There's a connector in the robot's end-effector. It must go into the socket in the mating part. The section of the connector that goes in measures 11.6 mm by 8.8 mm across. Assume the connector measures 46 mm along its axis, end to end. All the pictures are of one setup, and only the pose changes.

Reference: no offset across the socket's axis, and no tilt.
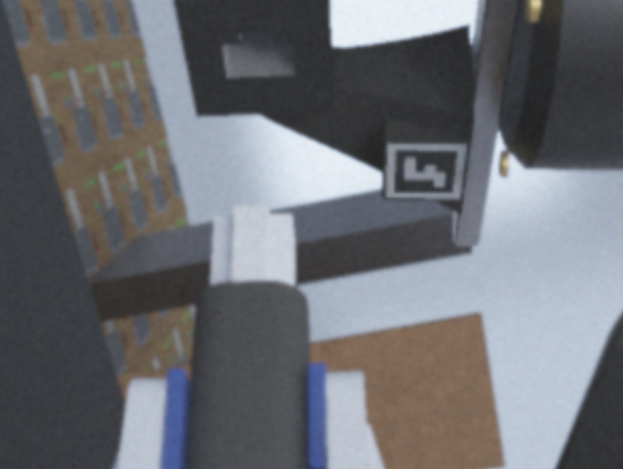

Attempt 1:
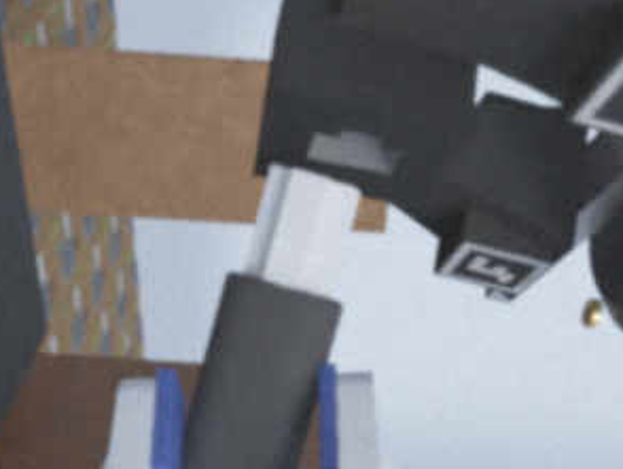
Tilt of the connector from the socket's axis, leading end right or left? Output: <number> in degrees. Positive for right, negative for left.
+8
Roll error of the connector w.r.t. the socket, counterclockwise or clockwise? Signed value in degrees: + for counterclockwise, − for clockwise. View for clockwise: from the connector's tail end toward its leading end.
+13
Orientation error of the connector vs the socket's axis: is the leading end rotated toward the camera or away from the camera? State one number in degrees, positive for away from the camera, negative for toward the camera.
-21
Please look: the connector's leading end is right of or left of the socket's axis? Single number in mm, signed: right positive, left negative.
-4.5
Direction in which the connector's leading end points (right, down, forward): [0.28, -0.95, -0.11]

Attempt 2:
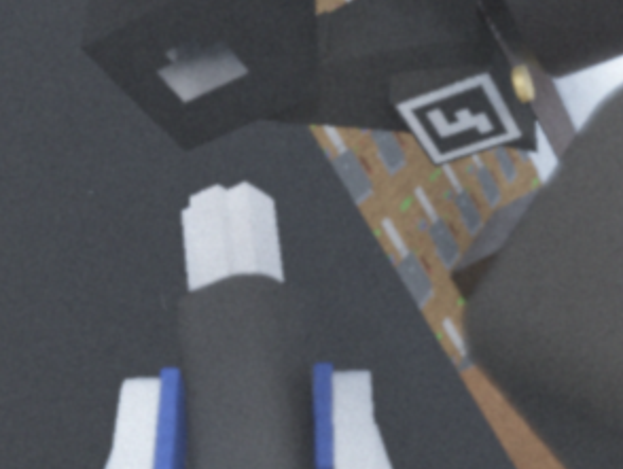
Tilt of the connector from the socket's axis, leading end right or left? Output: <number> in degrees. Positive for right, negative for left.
-8
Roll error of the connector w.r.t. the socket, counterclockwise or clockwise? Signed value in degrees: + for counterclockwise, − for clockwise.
+3
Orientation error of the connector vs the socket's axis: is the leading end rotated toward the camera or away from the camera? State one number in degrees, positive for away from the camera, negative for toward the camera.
-10
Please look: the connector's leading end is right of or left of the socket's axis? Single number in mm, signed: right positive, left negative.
+4.8
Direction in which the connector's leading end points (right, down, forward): [-0.13, -0.94, 0.31]

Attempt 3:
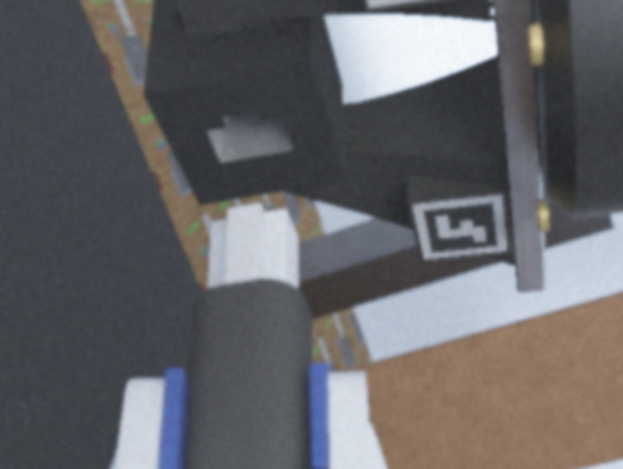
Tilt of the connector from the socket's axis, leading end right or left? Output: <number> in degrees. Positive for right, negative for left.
0
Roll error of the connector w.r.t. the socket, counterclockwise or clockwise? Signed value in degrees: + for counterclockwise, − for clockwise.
+1
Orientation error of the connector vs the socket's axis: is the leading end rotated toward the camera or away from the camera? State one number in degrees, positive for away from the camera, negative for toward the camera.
0
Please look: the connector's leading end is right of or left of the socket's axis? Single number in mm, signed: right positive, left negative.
+1.1
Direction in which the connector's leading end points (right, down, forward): [-0.03, -0.86, 0.51]

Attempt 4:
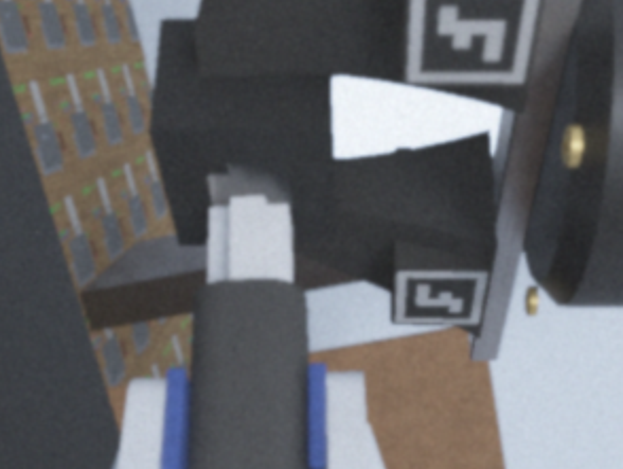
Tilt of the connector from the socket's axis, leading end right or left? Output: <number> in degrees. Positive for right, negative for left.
-1
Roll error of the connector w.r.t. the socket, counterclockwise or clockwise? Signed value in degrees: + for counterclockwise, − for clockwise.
0
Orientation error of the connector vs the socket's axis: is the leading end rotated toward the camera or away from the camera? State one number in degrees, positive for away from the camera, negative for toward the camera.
-5
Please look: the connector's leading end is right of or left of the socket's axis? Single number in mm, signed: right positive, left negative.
+0.3
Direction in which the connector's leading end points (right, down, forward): [-0.04, -0.90, 0.43]

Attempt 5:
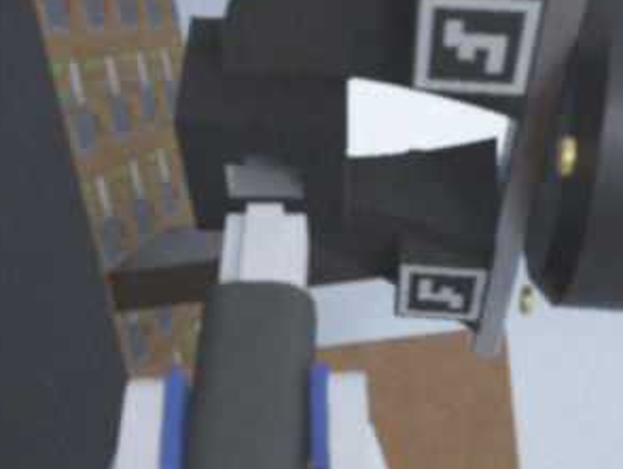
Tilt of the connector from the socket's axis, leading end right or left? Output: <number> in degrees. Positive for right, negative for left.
0
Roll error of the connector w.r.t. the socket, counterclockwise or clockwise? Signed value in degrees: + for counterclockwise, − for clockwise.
+1
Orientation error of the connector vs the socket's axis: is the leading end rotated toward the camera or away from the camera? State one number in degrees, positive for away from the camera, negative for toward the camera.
0
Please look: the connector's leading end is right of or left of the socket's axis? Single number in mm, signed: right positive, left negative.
+1.2
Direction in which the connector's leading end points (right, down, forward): [0.03, -0.86, 0.51]

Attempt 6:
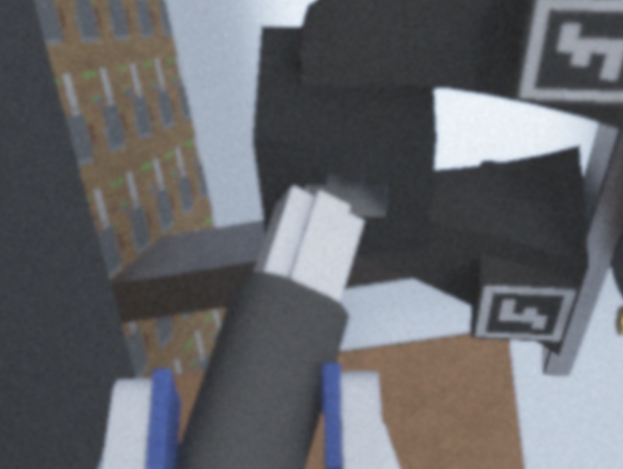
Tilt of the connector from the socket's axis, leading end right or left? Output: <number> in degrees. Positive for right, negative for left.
+14
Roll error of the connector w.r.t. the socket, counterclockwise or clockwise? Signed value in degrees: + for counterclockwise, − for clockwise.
-28
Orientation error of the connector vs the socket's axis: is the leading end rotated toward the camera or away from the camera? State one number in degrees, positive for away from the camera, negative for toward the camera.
-11
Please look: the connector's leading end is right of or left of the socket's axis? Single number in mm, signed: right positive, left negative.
-3.8
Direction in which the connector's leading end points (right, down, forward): [0.26, -0.91, 0.32]

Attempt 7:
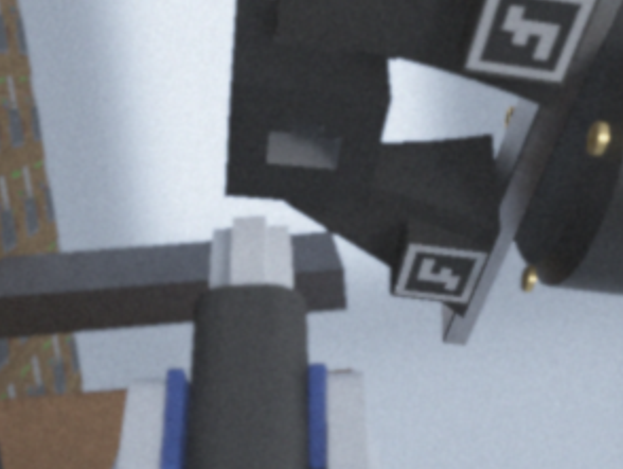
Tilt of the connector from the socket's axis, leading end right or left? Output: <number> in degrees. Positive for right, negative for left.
0
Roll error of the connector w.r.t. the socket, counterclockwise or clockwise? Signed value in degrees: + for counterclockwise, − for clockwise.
+10
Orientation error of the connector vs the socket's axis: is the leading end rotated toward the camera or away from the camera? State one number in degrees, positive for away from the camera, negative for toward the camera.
+3
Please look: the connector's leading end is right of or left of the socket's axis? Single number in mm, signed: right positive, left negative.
-8.2
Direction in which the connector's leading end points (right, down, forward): [-0.04, -0.81, 0.58]
